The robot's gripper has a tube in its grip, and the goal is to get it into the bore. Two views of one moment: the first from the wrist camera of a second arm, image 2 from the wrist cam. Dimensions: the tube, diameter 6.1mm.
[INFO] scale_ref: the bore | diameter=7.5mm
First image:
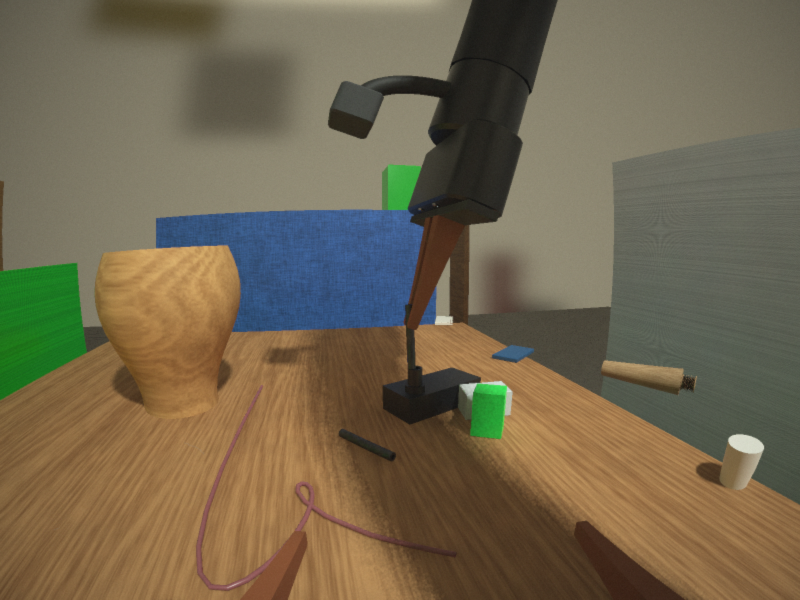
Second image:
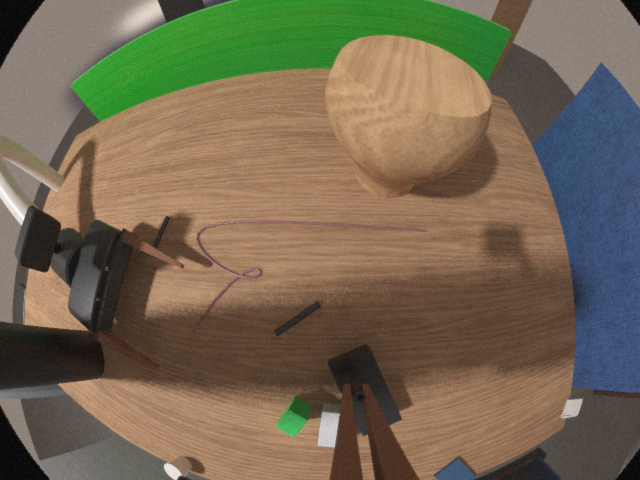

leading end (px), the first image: (411, 368)
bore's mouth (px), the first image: (415, 367)
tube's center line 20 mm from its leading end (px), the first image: (410, 341)
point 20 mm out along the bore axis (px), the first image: (415, 341)
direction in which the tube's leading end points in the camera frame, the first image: [0.04, 1.00, 0.06]
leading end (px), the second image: (347, 376)
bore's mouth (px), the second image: (349, 380)
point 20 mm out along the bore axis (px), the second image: (352, 388)
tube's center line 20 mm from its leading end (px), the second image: (351, 383)
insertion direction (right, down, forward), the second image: [0.00, 0.32, 0.95]
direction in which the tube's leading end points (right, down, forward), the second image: [-0.08, 0.34, 0.94]
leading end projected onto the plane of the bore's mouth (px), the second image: (347, 376)
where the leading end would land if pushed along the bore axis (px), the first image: (411, 368)

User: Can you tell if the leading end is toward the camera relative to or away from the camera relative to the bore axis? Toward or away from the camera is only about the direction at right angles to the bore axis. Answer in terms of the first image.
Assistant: toward

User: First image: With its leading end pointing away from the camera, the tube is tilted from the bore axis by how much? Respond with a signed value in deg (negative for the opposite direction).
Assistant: -4

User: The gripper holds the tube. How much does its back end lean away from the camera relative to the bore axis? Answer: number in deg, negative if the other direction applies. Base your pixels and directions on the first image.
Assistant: 4
